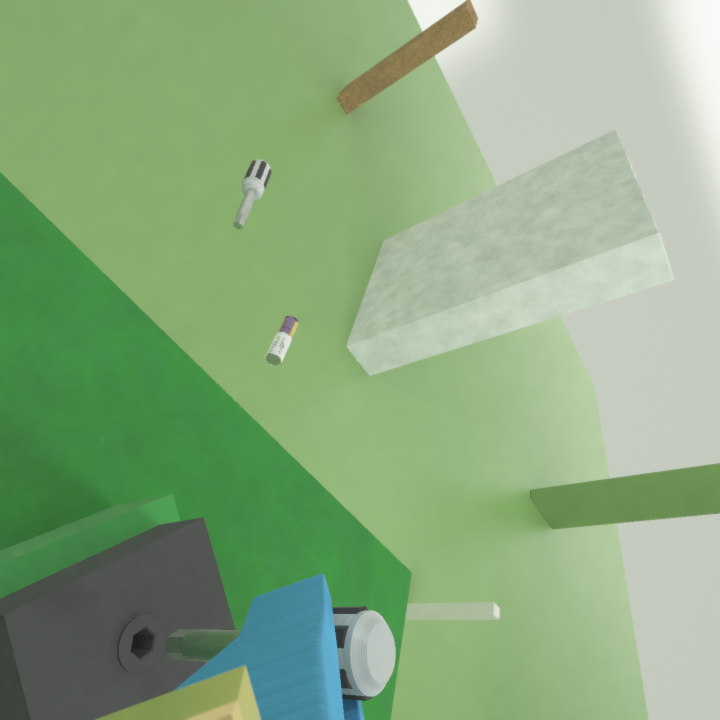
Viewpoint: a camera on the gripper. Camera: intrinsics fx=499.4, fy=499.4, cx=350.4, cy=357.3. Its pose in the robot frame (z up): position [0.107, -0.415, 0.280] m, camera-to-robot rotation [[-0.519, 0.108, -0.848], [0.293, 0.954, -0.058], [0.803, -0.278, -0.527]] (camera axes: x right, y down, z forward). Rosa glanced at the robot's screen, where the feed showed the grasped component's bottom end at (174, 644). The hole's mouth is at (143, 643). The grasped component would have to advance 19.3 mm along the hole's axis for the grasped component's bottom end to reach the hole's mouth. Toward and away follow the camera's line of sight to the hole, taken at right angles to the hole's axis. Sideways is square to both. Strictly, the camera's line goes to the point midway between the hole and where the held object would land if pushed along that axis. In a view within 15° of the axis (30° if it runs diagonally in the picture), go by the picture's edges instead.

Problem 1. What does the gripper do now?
It's lined up and straight, so slide it straight in.
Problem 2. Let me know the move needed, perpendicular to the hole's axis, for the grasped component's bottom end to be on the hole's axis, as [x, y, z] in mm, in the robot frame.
[0.0, 0.0, 0.0]
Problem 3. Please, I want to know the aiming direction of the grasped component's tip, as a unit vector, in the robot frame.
[0.00, 0.00, -1.00]
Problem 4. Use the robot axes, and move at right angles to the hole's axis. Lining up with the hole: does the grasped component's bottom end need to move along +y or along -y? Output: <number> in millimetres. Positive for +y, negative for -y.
0.0
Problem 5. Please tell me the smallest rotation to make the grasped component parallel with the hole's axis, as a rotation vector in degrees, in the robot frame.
[0, 0, 0]
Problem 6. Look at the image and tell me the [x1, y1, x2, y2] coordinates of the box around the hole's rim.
[131, 628, 154, 657]
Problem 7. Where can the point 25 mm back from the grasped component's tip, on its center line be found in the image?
(221, 646)
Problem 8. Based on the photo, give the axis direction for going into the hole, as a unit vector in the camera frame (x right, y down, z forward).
[-0.80, 0.28, 0.53]
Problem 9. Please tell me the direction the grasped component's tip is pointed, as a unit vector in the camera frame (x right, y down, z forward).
[-0.80, 0.28, 0.53]
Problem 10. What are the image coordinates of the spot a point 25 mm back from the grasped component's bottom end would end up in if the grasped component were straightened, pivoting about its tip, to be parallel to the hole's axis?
(221, 646)
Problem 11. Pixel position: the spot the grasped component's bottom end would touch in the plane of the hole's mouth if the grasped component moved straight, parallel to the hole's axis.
(143, 643)
